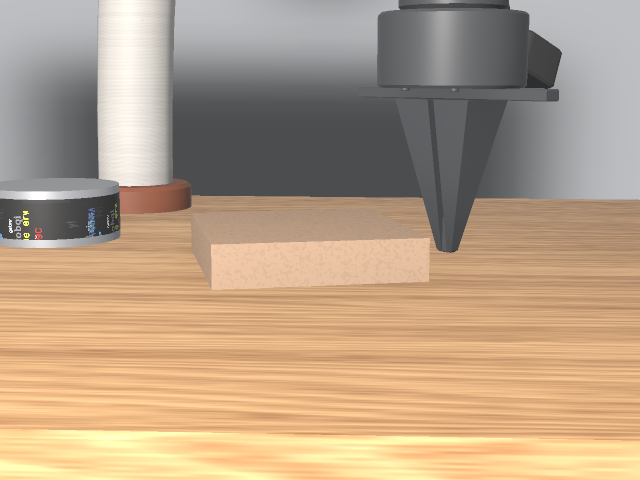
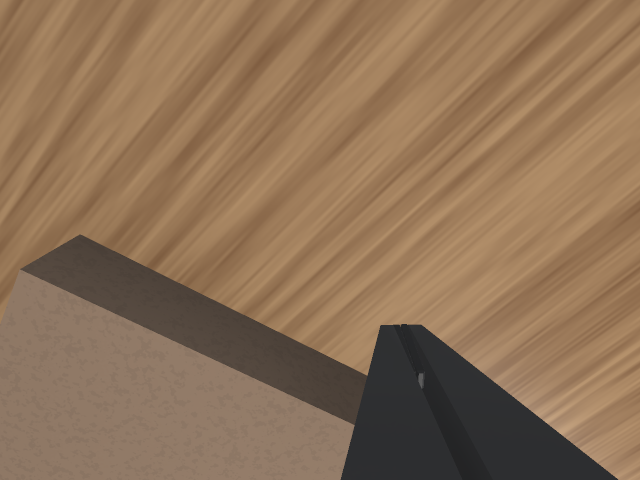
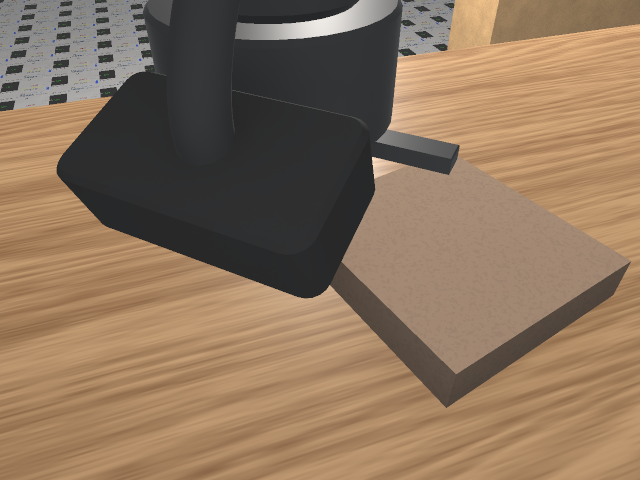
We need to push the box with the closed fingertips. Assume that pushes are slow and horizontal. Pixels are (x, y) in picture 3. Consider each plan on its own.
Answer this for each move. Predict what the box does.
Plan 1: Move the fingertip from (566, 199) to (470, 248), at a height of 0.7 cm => It slides along with almost no turn.
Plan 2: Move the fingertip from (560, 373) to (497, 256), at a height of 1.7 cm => It slides, and turns counterclockwise by about 15° (seen from above).
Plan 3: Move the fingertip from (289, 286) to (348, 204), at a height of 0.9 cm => It slides, and turns clockwise by about 30° (seen from above).
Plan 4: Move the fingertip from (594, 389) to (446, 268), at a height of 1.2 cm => It slides, and turns clockwise by about 10° (seen from above).
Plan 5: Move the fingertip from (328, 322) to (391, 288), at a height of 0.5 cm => It slides along with almost no turn.
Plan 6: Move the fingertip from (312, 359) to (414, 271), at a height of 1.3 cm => It slides along with almost no turn.
